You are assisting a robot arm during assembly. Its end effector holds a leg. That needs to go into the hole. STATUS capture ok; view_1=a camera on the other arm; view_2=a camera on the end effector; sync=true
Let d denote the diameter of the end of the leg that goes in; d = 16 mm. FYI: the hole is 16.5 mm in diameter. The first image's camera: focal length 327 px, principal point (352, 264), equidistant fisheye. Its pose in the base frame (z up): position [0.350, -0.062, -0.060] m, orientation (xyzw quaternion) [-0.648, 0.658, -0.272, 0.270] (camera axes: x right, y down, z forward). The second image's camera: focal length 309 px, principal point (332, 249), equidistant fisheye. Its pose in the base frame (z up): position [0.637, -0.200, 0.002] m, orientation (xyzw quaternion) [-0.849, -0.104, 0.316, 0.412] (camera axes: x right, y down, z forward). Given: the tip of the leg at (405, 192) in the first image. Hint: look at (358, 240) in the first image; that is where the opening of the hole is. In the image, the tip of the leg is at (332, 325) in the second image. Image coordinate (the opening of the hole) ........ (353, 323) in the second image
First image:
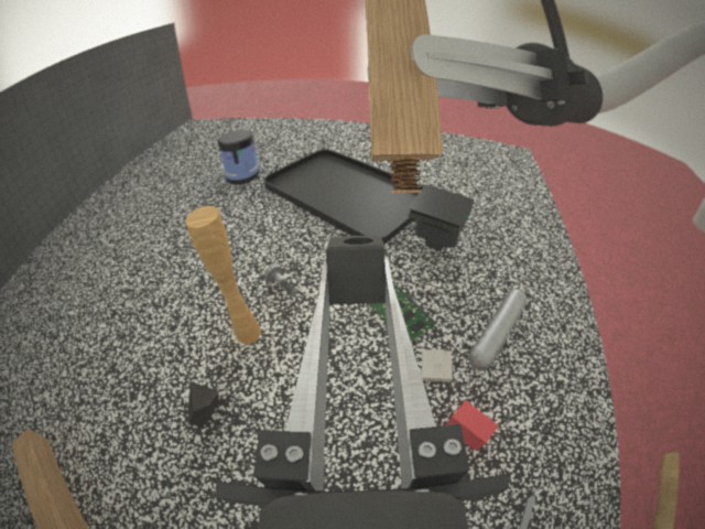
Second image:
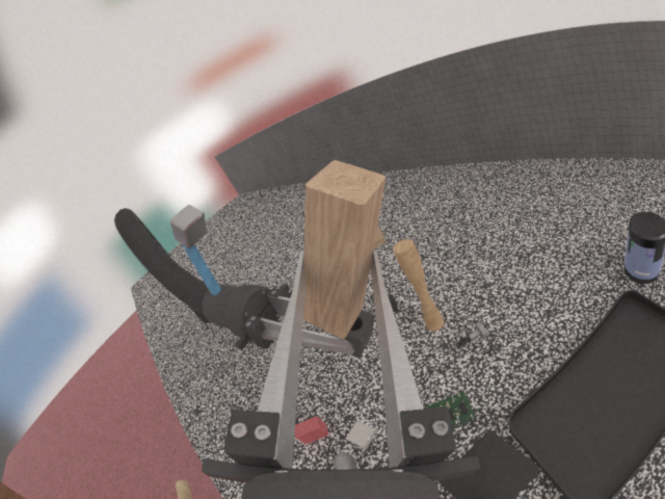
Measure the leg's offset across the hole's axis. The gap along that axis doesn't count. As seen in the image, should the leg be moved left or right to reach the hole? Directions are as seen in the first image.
Left
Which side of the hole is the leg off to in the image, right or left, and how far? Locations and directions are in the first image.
Right, 25.4 mm
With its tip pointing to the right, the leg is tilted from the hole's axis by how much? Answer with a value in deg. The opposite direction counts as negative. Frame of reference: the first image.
+1
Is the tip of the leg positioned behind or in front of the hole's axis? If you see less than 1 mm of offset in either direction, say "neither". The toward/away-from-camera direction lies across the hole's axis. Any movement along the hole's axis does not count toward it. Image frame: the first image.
In front
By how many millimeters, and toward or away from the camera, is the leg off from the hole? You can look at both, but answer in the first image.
4.7 mm toward the camera.
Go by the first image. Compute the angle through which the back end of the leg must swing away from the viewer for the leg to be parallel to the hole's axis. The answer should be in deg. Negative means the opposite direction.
-6
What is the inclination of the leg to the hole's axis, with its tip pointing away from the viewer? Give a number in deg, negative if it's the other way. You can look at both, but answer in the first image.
-6
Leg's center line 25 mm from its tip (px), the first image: (403, 143)
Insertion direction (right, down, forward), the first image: [0.04, 0.95, 0.31]
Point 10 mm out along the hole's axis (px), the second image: (353, 316)
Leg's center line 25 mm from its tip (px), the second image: (334, 306)
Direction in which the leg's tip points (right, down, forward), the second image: [-0.05, 0.71, 0.70]
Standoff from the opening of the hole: 26.0 mm
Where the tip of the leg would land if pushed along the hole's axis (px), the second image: (333, 342)
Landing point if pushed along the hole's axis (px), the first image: (406, 242)
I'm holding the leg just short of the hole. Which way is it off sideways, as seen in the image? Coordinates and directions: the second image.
Left.
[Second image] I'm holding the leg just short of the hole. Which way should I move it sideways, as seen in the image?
Right.
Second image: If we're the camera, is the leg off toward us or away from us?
toward us
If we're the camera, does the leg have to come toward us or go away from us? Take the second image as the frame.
away from us
